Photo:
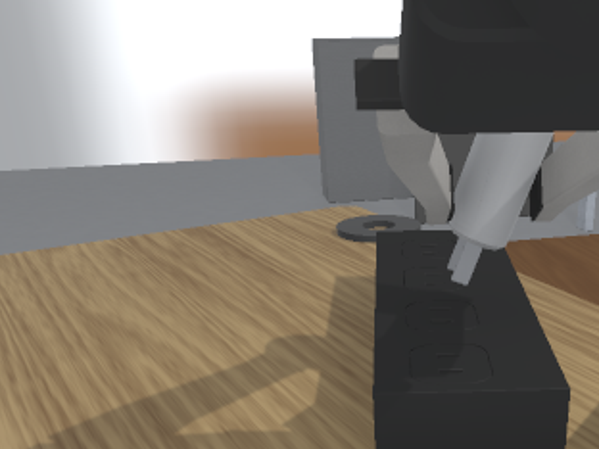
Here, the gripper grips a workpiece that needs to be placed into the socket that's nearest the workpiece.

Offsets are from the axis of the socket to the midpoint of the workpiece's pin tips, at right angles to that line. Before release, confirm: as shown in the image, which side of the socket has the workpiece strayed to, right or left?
Right
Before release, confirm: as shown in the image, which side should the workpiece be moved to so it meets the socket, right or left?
Left
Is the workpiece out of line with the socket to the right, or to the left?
right
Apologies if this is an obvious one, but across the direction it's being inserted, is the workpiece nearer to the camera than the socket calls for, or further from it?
further
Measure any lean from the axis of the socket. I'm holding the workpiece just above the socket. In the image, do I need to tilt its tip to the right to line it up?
Yes
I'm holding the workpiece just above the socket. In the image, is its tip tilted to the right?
No
